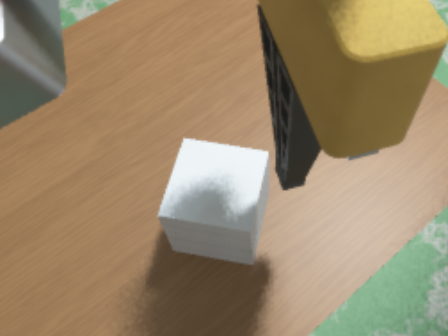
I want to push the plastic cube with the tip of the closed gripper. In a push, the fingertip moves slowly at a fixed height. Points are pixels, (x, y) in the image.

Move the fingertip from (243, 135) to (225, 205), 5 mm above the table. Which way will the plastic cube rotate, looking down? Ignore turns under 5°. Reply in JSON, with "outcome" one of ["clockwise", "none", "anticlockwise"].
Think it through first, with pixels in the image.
In the image, it goes mostly down.
The center of mass is at (219, 202). Projected to the push's height, it's at (222, 217).
The push's line passes through the center of mass.
Pushing down, through the center of mass, slides it with almost no turn.
Answer: {"outcome": "none"}
